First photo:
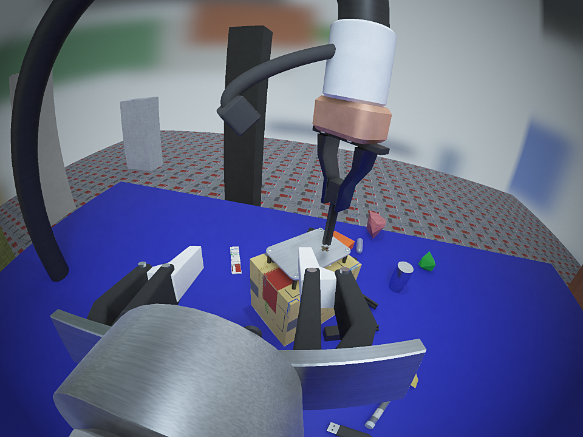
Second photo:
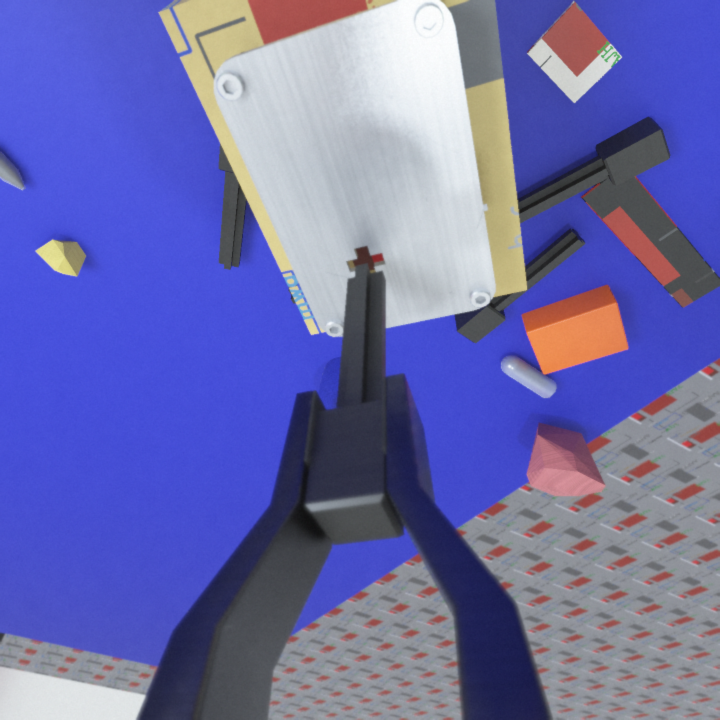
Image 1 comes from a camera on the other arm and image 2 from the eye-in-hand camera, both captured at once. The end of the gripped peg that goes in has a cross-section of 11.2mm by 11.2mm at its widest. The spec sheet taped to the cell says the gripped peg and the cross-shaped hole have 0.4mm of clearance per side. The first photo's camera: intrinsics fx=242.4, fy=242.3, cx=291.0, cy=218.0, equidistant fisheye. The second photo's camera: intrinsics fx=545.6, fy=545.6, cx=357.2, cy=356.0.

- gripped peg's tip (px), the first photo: [326, 243]
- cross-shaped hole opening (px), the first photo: [325, 248]
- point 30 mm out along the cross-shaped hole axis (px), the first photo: [329, 228]
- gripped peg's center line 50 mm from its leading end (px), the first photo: [334, 207]
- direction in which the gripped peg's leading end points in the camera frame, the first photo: [-0.10, 0.85, 0.52]
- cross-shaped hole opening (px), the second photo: [365, 262]
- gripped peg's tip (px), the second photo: [366, 279]
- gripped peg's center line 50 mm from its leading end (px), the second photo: [361, 401]
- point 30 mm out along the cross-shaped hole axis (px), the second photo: [362, 323]
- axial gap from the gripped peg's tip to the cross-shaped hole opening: 8.3 mm
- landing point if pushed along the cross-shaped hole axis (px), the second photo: [367, 264]
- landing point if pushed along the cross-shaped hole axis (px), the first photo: [325, 248]

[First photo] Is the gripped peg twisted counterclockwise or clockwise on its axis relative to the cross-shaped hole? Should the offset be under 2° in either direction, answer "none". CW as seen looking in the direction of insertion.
none

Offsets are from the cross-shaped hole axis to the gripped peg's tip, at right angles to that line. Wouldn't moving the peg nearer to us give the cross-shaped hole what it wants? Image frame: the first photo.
Yes

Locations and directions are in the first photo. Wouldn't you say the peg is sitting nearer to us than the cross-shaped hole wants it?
No

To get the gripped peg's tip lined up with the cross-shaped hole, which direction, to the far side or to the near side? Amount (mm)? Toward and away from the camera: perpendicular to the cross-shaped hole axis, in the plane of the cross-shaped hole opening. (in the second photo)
near side, 0.5 mm
